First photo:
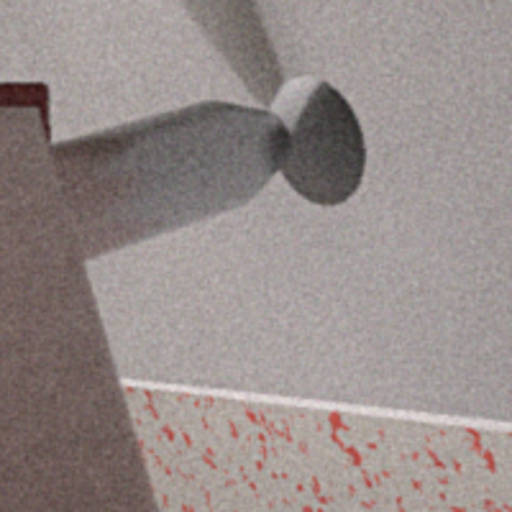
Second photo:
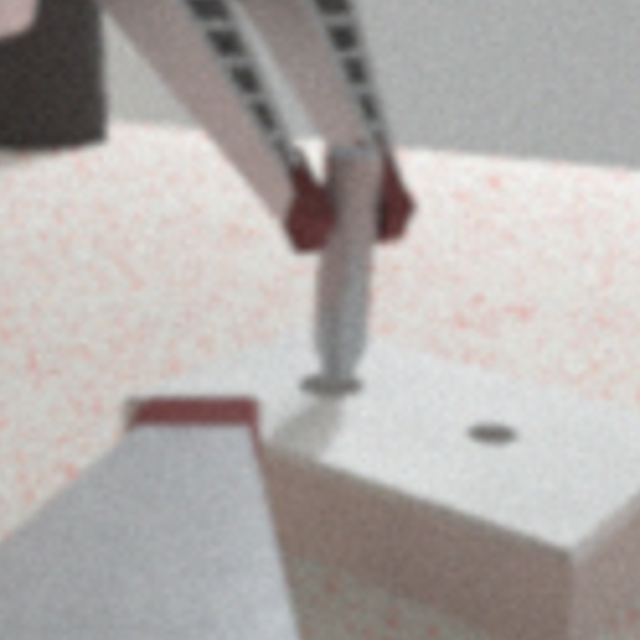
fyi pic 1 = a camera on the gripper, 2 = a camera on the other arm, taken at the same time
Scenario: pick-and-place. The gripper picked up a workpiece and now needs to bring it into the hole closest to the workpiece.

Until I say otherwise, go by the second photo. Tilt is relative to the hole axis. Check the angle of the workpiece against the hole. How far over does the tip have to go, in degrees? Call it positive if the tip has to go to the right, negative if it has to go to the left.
+3°

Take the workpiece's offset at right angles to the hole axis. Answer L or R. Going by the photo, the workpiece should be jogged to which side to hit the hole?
L

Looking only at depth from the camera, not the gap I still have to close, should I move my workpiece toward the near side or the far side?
Toward the far side.

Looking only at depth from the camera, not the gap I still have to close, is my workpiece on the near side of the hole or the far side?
It's on the near side.

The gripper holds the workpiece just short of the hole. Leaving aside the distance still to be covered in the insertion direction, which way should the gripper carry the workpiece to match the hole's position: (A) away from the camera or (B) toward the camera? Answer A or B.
A
